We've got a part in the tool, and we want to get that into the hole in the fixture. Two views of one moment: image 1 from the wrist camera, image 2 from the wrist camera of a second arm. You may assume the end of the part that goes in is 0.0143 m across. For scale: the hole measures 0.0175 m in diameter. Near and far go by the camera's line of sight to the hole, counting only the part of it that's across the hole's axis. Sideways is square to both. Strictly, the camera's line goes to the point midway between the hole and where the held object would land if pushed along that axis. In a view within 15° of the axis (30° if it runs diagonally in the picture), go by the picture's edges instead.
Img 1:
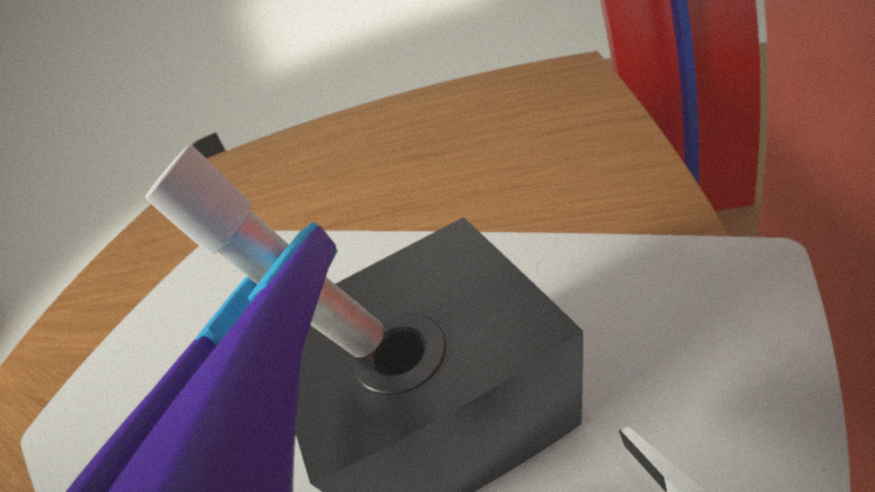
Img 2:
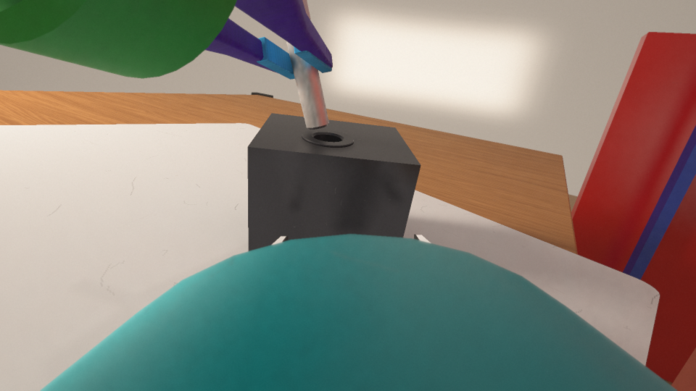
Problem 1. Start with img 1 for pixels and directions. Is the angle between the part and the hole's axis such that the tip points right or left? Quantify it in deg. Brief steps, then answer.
Tip at [369, 340]
50 mm back along its center line: [253, 247]
If it were straight, that would be at [300, 221]
The difference has a component of 56.2 px left
At about 3.73 px/mm, that's 56.2 / 3.73 = 15.1 mm
Its back end leans asin(15.1 / 50) = 18° that way, so its tip points right
Answer: Right, 18 deg

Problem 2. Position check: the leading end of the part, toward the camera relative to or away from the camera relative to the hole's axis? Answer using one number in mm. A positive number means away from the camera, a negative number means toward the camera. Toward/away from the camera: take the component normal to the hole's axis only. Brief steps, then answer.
Img 1: tip at [369, 340], hole at [397, 350]
Img 2: tip at [318, 127], hole at [328, 136]
Let g be the gap along the axis, d the offset away from img 1's camera, and s the offset to the right in img 1
s ≈ -6.2 mm
In img 1 it looks 7.3 mm out along the axis: 0.66 g + 0.75 d + 0.03 s = 7.3
In img 2 it looks 5.1 mm out along the axis: 0.96 g + 0.28 d + 0.02 s = 5.1
Solving: g = 3.4 mm, d = 7.0 mm
Answer: 7.0
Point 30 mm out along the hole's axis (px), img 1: [362, 287]
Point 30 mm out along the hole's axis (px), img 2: [333, 85]
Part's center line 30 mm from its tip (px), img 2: [307, 76]
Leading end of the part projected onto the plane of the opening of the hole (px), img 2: [317, 132]
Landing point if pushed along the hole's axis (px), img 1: [373, 346]
